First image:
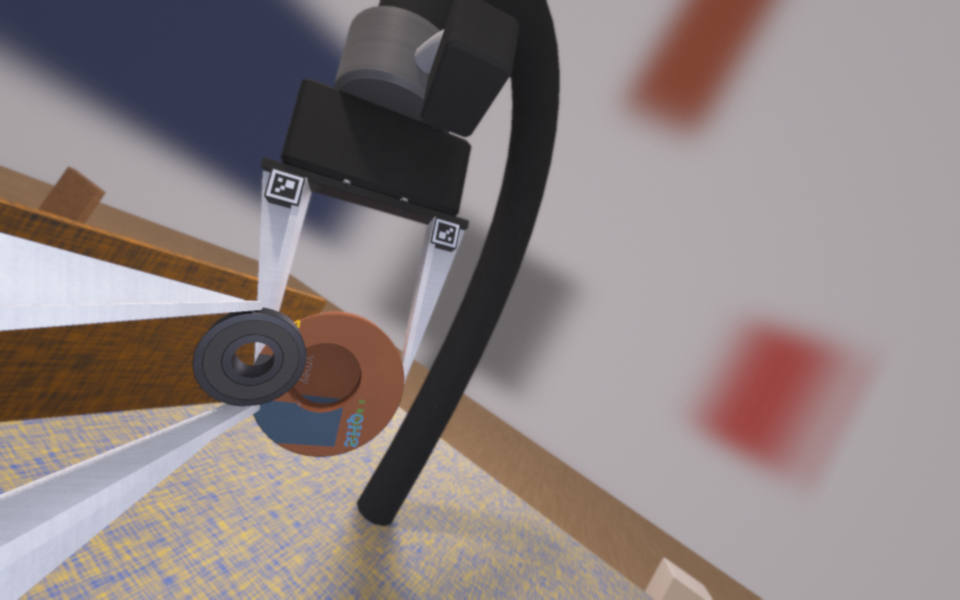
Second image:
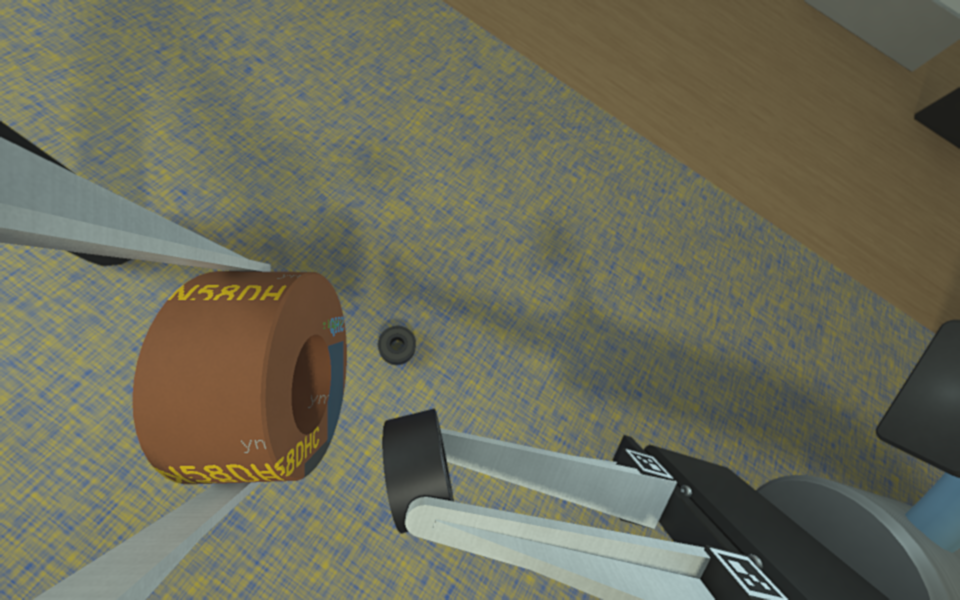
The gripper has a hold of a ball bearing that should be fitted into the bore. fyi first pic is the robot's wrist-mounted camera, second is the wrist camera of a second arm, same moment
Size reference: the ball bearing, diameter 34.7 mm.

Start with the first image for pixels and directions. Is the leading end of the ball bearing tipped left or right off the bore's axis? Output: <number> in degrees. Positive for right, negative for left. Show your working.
Leading end at x=255, y=349
10 mm back along its center line: x=254, y=355
If it were straight, that would be at x=248, y=352
The difference has a component of 5.7 px right
At about 3.08 px/mm, that's 5.7 / 3.08 = 1.9 mm
Its back end leans asin(1.9 / 10) = 11° that way, so its leading end points left
Answer: -11

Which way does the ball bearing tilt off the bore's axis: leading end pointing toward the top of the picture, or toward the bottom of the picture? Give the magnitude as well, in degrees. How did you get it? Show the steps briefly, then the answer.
Leading end at x=255, y=349
10 mm back along its center line: x=254, y=355
If it were straight, that would be at x=248, y=352
The difference has a component of 2.9 px toward the bottom of the picture
At about 2.64 px/mm, that's 2.9 / 2.64 = 1.1 mm
Its back end leans asin(1.1 / 10) = 6° that way, so its leading end points toward the top of the picture
Answer: 6° up

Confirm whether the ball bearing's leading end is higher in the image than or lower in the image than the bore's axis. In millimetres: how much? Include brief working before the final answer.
Leading end at x=255, y=349, bore at x=324, y=377
Gap along the axis ≈ 31.9 mm
Pushed straight in, it lands at x=272, y=341
Its miss has a component of 39.2 px toward the top of the picture
Scale that way ≈ 1.99 px/mm
Offset = 39.2 / 1.99 = 19.7 mm
Answer: 19.7 mm higher
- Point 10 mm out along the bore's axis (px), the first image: x=323, y=381
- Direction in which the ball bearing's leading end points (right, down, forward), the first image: [-0.51, -0.11, 0.85]
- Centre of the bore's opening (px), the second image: x=313, y=383
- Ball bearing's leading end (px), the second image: x=394, y=473
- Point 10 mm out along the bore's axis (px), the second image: x=341, y=382
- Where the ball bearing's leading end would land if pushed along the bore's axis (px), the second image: x=295, y=476

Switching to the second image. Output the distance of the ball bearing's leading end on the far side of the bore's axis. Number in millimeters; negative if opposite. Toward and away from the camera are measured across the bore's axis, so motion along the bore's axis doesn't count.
-4.7

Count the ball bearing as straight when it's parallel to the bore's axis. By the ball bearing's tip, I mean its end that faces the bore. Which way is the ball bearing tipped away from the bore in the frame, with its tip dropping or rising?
dropping
